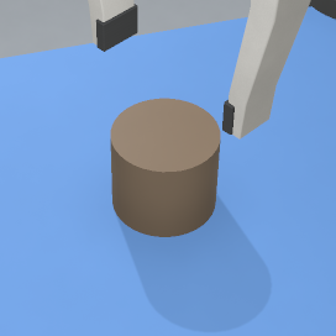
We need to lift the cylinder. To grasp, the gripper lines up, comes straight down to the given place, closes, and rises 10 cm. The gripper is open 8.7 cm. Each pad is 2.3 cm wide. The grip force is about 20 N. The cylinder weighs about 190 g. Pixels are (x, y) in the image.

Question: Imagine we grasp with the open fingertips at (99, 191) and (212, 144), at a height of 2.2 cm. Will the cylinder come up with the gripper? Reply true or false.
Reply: true
